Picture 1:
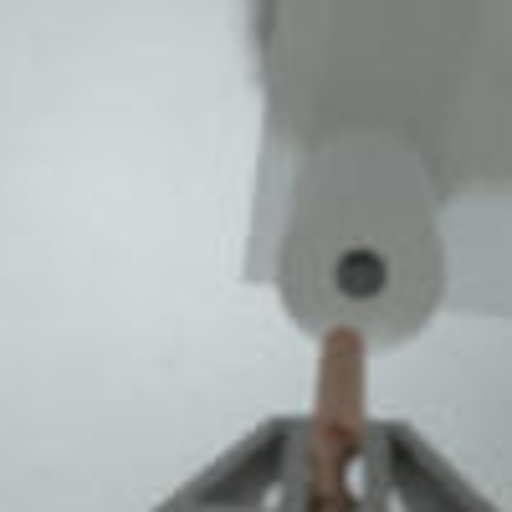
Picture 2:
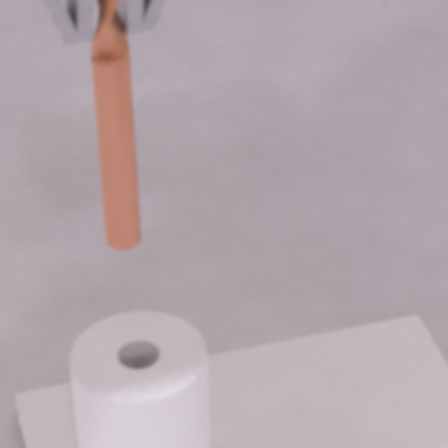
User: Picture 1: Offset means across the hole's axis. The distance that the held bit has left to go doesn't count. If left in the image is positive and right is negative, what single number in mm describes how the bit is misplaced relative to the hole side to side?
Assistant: +1.7 mm
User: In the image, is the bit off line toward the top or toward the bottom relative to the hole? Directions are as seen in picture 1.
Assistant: Toward the bottom
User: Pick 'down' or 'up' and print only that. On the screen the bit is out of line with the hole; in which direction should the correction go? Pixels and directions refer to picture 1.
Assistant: up
